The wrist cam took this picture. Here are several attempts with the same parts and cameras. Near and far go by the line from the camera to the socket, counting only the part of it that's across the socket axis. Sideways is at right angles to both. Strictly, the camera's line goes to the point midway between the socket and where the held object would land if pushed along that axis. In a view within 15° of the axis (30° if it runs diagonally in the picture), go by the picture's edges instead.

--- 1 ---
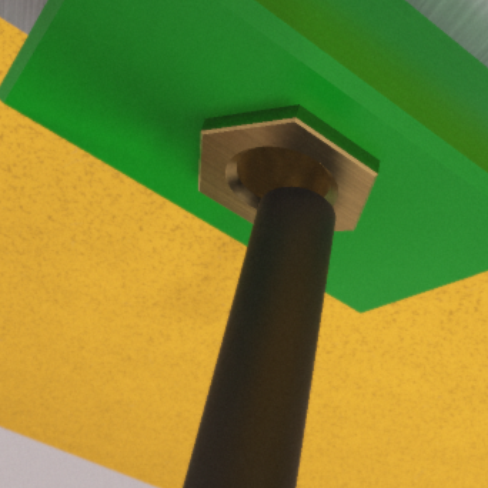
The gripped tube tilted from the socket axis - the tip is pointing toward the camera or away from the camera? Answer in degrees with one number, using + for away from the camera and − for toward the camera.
8

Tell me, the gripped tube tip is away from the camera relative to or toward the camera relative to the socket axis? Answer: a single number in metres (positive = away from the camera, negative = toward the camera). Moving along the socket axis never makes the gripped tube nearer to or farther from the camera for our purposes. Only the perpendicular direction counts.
0.0043
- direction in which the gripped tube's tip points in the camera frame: [0.22, -0.68, 0.70]

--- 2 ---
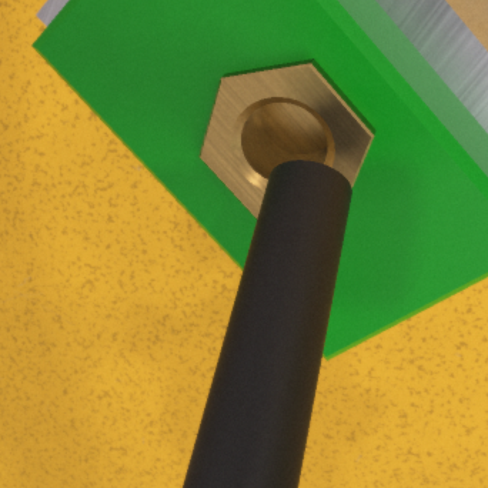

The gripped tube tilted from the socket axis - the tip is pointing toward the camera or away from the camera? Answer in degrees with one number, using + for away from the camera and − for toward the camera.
-25
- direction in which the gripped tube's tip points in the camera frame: [0.25, -0.78, 0.57]
